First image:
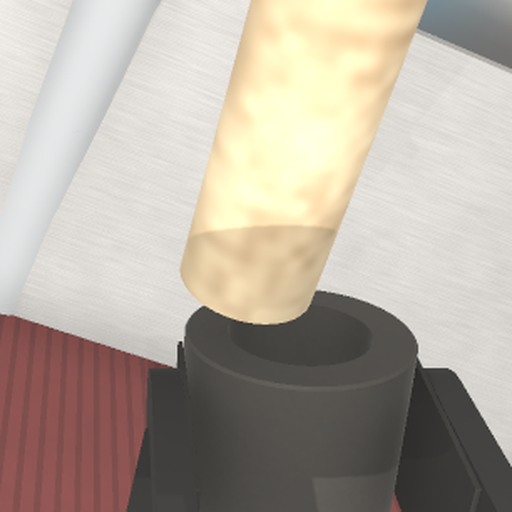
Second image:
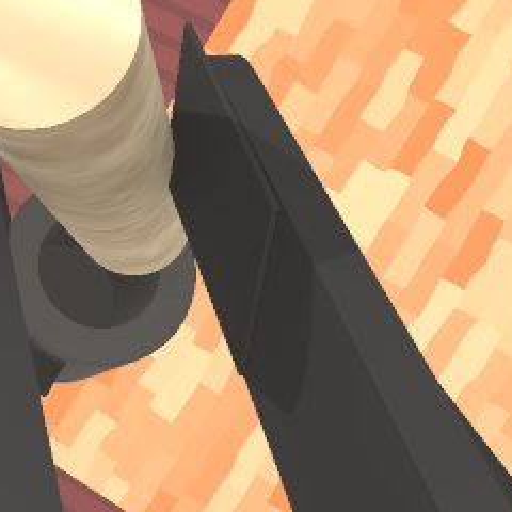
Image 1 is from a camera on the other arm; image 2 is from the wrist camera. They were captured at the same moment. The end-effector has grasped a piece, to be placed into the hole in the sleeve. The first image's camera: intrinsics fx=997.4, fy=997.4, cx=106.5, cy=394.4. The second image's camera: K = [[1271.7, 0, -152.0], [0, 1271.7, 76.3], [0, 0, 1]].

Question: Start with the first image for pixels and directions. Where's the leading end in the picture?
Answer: (245, 280)
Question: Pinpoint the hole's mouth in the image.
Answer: (299, 332)
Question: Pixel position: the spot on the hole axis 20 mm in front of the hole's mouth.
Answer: (315, 182)
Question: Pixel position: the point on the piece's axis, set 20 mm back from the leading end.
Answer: (291, 140)
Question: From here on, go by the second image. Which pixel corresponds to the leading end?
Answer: (132, 217)
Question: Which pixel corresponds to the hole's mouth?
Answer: (99, 266)
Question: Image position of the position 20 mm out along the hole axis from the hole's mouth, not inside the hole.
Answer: (125, 245)
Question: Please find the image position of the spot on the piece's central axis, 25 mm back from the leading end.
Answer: (117, 188)
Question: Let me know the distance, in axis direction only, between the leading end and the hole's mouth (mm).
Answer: 7.2
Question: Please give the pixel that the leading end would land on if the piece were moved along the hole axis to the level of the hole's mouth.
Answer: (122, 226)
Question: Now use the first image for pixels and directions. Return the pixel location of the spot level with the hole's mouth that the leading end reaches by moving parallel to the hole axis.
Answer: (242, 331)
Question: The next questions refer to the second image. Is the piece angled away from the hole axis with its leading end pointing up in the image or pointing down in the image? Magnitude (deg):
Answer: 1 degree up
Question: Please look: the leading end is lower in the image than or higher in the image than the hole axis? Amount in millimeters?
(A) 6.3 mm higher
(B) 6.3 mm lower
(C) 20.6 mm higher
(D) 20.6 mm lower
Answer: A
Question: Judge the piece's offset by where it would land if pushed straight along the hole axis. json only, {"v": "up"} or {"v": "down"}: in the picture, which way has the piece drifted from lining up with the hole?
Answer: {"v": "up"}
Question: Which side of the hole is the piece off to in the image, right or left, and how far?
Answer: Right, 4.1 mm
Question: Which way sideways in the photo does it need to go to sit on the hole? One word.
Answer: left
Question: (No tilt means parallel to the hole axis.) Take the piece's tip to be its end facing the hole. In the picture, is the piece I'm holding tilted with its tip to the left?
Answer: No
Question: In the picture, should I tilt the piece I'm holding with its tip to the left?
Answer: Yes
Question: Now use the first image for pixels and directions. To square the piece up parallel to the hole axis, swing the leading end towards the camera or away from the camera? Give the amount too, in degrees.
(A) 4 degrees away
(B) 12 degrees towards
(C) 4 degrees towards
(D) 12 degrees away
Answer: B
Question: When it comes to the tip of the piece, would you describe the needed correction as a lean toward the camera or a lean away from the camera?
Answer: Toward
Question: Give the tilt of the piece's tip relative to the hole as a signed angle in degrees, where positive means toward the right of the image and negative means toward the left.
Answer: -12°
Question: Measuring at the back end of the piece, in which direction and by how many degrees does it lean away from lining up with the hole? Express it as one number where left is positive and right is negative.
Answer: -12°
